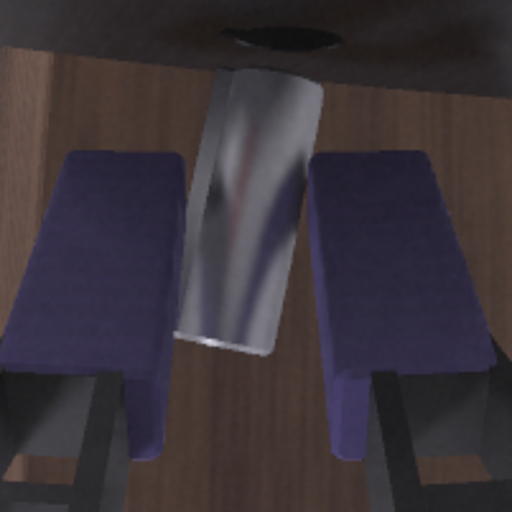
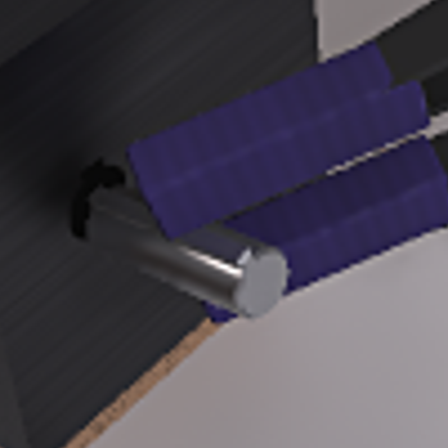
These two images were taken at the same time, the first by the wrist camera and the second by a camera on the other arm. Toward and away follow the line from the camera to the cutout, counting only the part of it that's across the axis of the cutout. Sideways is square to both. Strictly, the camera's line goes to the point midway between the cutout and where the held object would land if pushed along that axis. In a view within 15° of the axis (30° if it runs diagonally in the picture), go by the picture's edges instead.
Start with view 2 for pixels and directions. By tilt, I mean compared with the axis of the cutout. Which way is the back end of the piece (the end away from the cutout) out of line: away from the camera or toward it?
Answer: Toward it
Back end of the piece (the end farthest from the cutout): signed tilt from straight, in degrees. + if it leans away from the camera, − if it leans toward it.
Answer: -8°
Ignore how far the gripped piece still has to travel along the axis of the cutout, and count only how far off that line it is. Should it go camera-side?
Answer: No.
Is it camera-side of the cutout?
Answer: Yes.
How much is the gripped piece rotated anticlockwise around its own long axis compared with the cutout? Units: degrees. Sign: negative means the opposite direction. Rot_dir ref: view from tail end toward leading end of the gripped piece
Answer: 17
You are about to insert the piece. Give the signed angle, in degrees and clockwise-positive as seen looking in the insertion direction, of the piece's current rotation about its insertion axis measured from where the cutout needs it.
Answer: -17°
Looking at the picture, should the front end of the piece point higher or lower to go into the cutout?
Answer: higher
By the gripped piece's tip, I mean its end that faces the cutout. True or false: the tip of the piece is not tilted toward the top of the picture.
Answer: True
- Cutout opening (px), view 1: [289, 39]
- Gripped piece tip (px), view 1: [279, 78]
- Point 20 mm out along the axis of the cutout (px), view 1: [280, 256]
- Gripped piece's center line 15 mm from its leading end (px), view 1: [247, 235]
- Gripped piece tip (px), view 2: [111, 218]
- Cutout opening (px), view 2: [99, 203]
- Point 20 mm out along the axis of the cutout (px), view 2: [221, 272]
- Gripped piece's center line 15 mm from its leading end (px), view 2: [200, 256]
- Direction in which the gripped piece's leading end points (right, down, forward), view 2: [-0.78, -0.27, 0.57]
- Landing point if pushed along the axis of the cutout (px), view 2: [91, 207]
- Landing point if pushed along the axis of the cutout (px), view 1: [280, 42]
